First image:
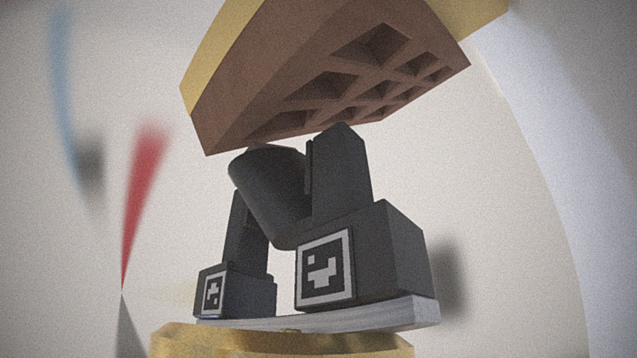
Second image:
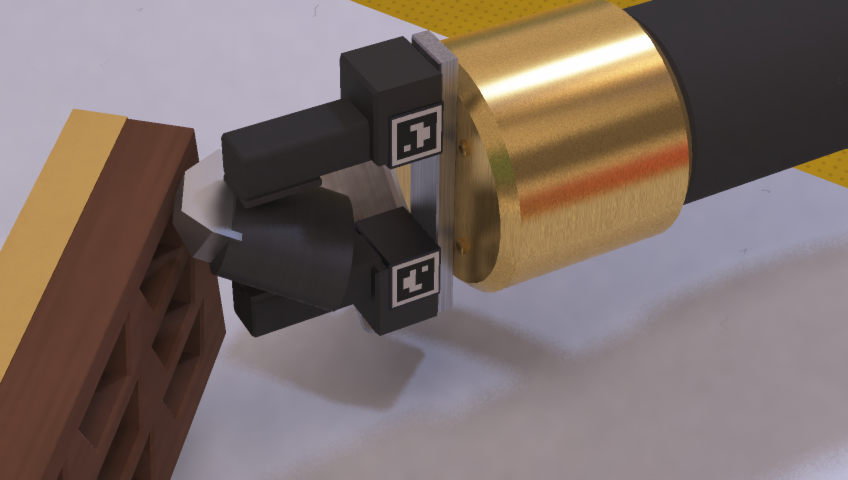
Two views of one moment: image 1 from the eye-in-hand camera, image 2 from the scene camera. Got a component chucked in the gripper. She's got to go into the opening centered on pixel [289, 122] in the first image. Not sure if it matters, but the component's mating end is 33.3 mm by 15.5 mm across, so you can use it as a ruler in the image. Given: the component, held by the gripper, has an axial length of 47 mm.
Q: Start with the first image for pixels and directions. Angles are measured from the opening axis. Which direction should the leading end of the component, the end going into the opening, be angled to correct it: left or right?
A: right
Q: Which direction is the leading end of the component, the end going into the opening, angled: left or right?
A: left
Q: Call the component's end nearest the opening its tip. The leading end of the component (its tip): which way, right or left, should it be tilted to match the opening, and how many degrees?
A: Right, 10°
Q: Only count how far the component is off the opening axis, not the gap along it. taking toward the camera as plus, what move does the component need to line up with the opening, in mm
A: +6.9 mm
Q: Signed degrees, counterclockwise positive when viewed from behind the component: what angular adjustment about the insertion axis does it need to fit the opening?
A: +8
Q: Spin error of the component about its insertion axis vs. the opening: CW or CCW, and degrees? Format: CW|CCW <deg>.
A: CW 8
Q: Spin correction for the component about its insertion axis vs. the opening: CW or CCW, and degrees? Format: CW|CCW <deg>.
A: CCW 8
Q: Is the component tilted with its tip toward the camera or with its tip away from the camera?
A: It's tilted 28° with its tip away from the camera.
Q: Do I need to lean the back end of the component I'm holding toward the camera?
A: No.
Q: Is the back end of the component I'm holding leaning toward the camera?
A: Yes.
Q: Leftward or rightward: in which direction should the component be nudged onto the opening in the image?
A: Rightward
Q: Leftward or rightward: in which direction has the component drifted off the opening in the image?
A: Leftward
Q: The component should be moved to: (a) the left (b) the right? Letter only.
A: b
